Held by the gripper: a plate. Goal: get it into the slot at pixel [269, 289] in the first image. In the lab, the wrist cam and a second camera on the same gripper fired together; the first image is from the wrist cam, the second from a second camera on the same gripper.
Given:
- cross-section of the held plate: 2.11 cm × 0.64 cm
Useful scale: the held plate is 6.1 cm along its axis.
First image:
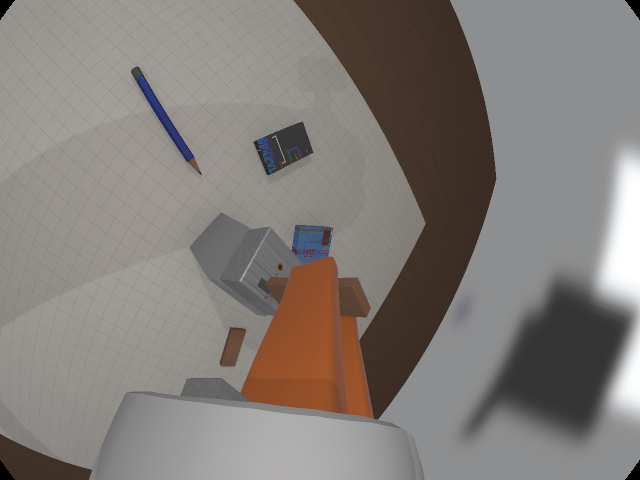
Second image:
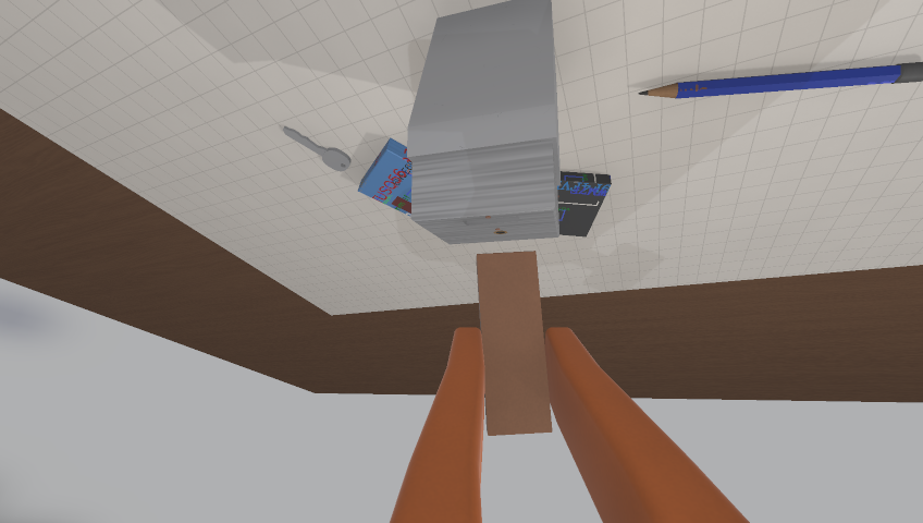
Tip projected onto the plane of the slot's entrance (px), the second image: (504, 216)
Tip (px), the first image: (275, 293)
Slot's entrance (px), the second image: (491, 221)
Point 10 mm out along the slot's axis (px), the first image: (279, 290)
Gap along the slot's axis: 14.0 mm
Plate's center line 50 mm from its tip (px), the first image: (343, 297)
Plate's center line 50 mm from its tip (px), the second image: (516, 398)
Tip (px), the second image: (505, 254)
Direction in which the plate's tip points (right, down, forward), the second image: [-0.05, -0.98, 0.18]
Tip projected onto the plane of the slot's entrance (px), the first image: (261, 291)
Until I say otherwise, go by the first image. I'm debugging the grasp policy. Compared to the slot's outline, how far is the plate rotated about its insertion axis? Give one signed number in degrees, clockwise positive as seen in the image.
16°
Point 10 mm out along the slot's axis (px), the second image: (491, 246)
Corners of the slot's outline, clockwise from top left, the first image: (261, 276), (280, 293), (276, 301), (257, 285)
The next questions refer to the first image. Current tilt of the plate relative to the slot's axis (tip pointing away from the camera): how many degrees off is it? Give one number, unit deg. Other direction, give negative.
3
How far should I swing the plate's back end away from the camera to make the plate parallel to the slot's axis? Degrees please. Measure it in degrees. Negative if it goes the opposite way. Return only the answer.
3
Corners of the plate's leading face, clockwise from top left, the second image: (476, 253), (535, 250), (532, 254), (475, 257)
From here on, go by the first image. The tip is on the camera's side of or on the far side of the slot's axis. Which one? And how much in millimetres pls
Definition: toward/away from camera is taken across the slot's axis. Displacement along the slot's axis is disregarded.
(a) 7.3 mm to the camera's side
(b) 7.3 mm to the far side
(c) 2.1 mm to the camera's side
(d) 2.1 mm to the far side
a
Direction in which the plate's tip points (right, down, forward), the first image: [-0.79, 0.09, 0.60]
